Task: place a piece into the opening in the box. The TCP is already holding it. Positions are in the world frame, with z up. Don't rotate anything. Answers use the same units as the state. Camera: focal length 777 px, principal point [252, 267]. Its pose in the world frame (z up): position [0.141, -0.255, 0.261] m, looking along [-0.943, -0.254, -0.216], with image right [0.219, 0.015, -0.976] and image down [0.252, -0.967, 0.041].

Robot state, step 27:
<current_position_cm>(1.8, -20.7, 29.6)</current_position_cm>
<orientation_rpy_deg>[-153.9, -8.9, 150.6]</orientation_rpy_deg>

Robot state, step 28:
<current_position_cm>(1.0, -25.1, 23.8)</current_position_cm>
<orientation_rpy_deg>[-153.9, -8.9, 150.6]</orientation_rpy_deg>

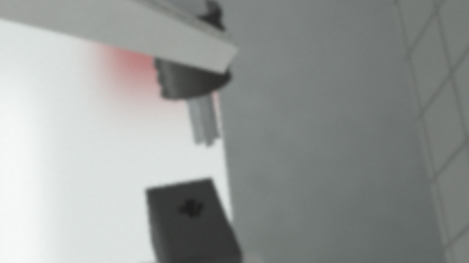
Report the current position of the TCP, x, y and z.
(1.0, -25.1, 23.8)
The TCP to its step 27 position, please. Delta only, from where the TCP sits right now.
(0.8, 4.4, 5.8)
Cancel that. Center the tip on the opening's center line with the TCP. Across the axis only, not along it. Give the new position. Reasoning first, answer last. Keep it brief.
Now at (1.0, -25.1, 23.8)
Move by (0.0, 0.0, 0.3)
x: 1.0 + 0.0 = 1.0
y: -25.1 + 0.0 = -25.1
z: 23.8 + 0.3 = 24.1
So: (1.0, -25.1, 24.1)
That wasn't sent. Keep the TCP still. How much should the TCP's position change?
(0.0, 0.0, 0.0)
